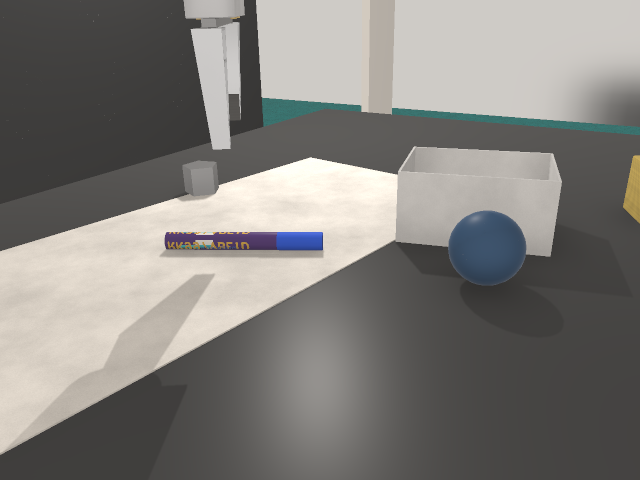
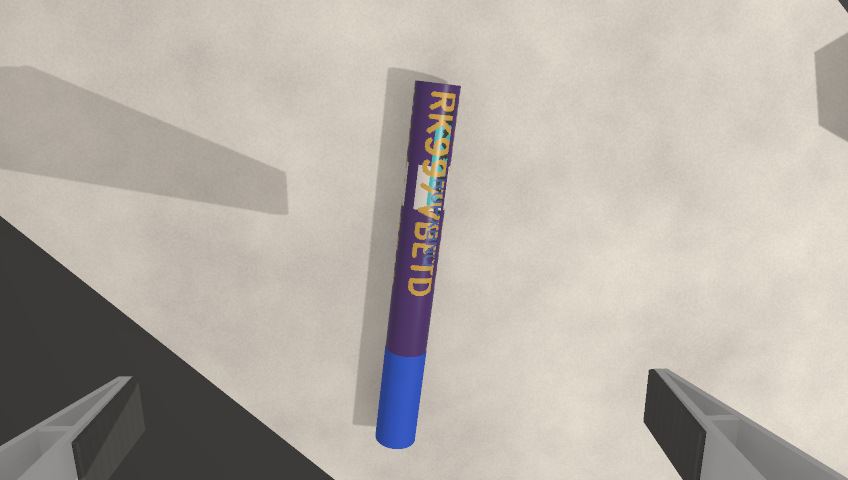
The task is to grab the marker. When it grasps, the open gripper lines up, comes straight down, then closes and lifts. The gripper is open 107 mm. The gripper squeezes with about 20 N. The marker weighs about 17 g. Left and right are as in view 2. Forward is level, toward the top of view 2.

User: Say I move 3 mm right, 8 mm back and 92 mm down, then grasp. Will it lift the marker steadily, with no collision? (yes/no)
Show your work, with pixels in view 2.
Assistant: Open fingertips: (264, 289) and (556, 285)
Their height above the table: 14 mm
Way in: clear.
The fingers overlap it by 2 mm from their tips.
They meet a corner or a slope.
That's too steep for friction to hold.
Answer: no

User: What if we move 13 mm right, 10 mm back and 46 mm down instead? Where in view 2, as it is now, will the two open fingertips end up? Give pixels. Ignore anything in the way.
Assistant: (261, 350) and (626, 345)

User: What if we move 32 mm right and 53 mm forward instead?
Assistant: (280, 152) and (840, 148)
